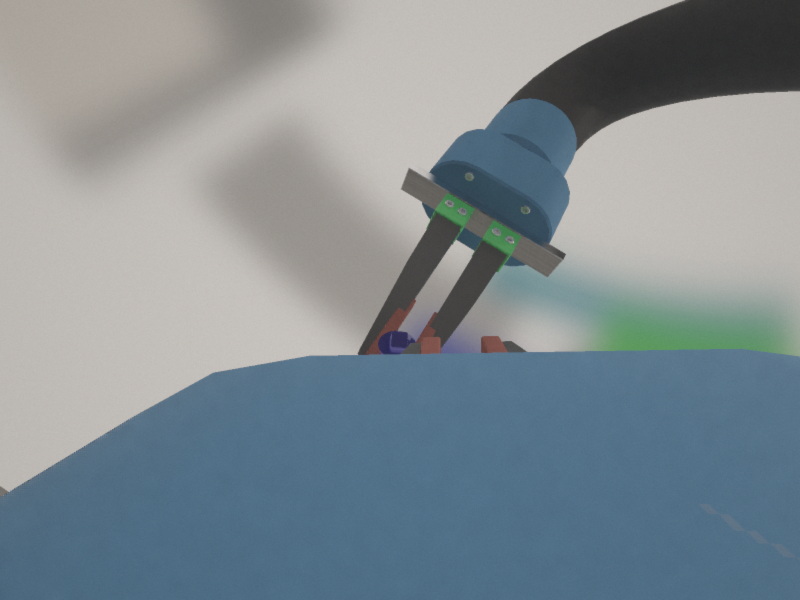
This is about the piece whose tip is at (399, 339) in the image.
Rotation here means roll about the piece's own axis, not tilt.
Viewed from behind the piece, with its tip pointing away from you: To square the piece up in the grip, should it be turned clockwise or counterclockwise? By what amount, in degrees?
28° counterclockwise

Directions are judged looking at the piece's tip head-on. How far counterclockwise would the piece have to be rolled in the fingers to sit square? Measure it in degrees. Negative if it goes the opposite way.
-28
